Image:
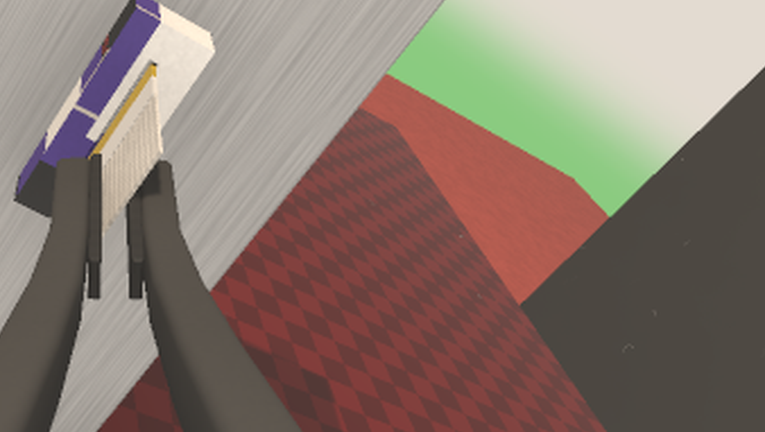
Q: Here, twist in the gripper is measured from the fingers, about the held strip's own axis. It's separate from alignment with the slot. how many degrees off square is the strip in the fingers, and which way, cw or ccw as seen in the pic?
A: 29° cw
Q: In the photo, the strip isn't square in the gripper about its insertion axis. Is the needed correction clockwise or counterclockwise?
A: Counterclockwise
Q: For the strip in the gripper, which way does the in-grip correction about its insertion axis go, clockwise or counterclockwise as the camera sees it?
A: counterclockwise
